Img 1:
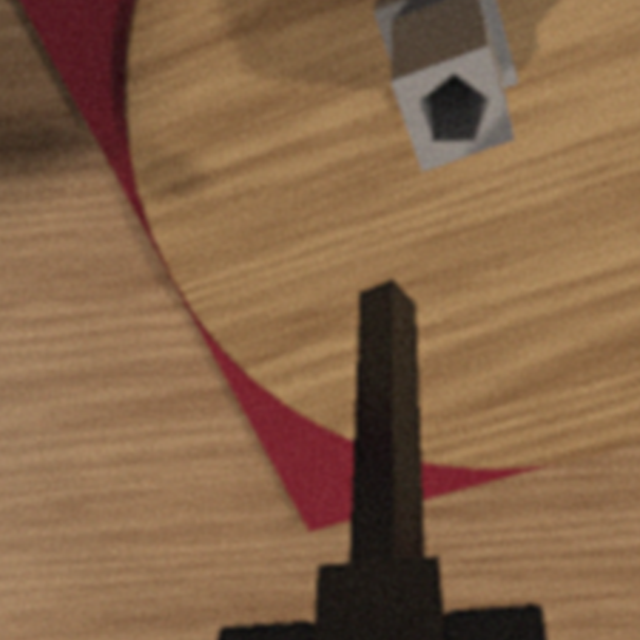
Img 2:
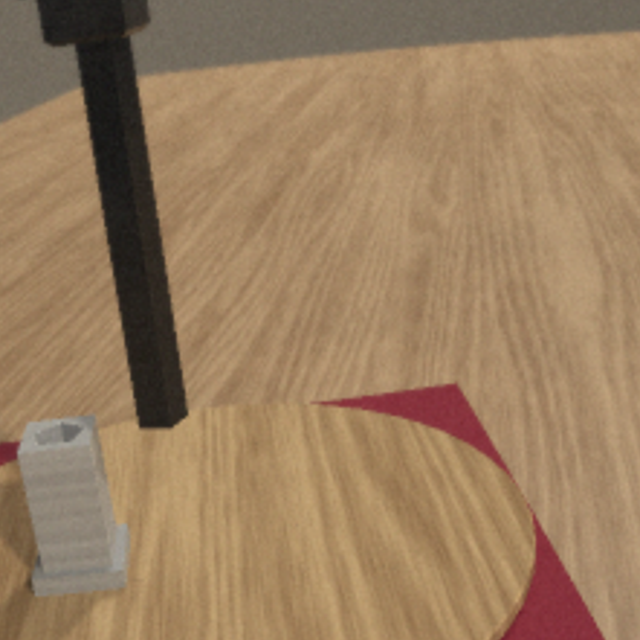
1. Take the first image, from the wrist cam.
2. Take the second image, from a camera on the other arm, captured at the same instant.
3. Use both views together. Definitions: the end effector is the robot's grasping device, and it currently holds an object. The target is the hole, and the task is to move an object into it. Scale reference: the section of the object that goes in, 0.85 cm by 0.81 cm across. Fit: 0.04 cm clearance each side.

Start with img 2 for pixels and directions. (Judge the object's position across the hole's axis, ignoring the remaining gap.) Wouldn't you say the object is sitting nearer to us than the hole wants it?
Yes
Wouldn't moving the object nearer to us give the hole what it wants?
No
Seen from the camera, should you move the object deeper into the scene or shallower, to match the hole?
Deeper
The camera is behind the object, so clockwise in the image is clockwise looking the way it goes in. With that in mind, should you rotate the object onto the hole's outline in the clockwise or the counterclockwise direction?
Rotate it in the counterclockwise direction.
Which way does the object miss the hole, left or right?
right
